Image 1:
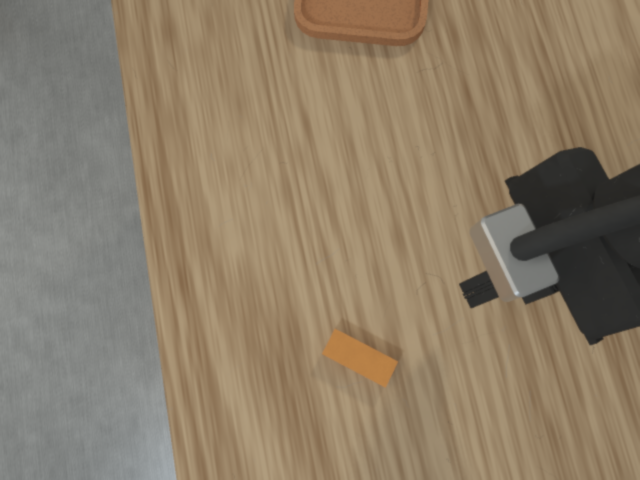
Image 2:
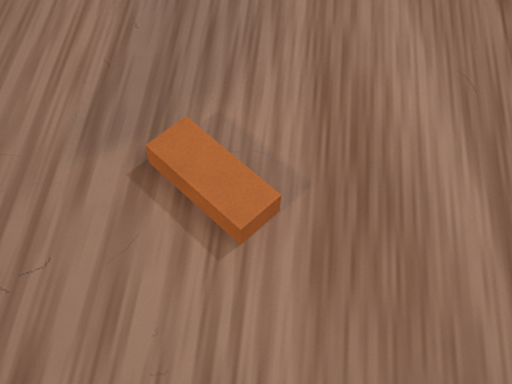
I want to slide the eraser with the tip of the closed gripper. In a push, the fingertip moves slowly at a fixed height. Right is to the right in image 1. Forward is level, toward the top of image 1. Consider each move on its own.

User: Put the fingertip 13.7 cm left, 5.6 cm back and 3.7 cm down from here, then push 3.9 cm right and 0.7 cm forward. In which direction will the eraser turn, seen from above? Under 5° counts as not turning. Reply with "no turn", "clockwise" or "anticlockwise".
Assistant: clockwise

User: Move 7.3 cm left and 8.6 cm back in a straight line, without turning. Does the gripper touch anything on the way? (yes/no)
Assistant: no

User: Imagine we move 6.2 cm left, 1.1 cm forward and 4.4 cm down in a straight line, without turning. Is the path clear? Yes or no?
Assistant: No

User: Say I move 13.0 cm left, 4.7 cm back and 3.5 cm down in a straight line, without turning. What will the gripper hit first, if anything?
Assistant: The eraser

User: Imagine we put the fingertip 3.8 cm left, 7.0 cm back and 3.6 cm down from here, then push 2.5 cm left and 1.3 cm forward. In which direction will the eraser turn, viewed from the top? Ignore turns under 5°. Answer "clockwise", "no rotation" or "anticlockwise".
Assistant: no rotation

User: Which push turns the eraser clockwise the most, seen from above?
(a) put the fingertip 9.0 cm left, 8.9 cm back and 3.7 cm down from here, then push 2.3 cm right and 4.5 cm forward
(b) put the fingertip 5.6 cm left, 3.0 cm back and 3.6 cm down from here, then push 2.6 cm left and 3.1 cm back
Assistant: (b)
